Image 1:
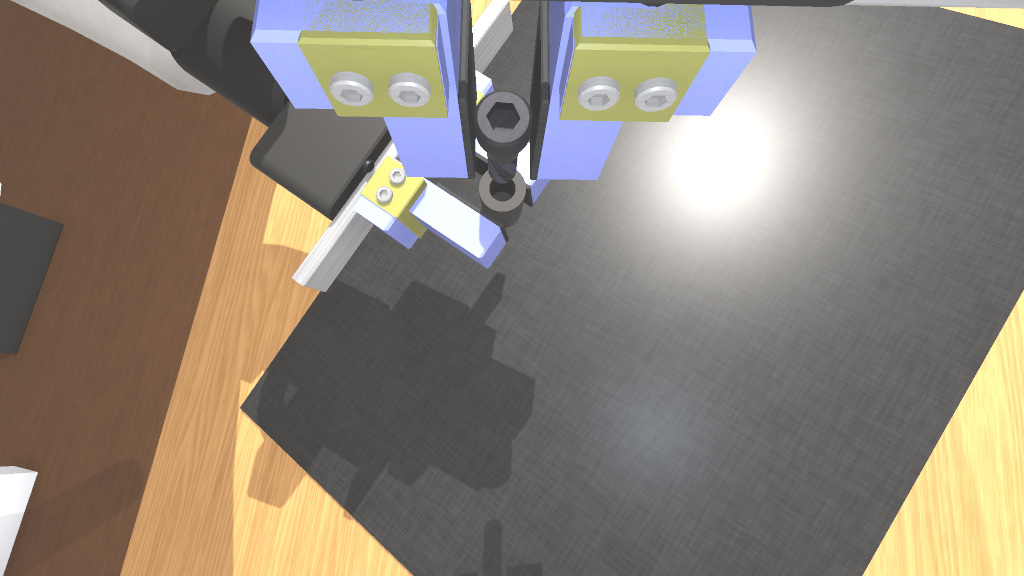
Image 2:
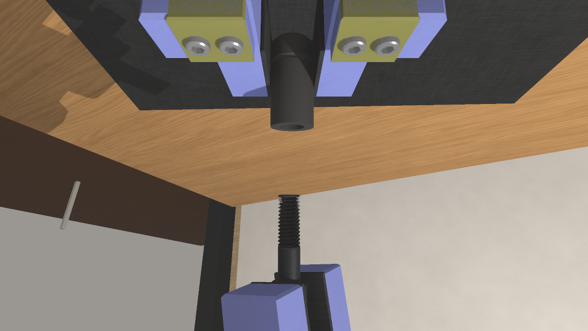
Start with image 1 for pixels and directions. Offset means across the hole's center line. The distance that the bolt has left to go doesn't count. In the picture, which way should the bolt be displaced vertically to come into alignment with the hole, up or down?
Up
